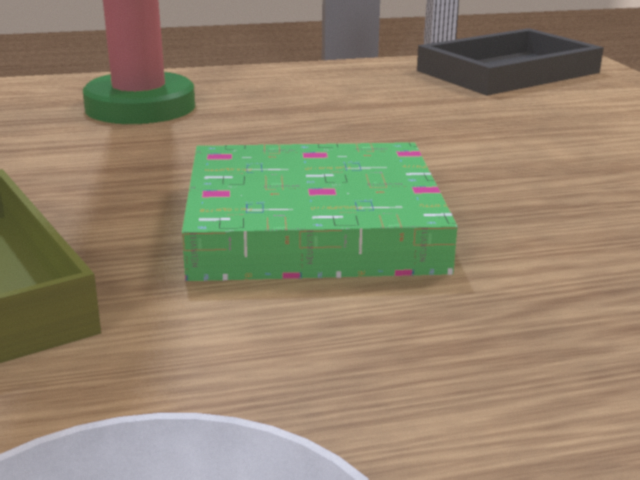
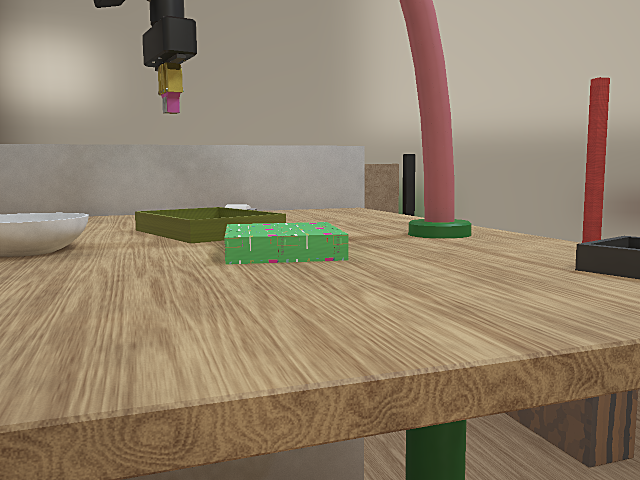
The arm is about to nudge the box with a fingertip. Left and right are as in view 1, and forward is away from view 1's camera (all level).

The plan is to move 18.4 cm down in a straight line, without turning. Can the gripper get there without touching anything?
No.
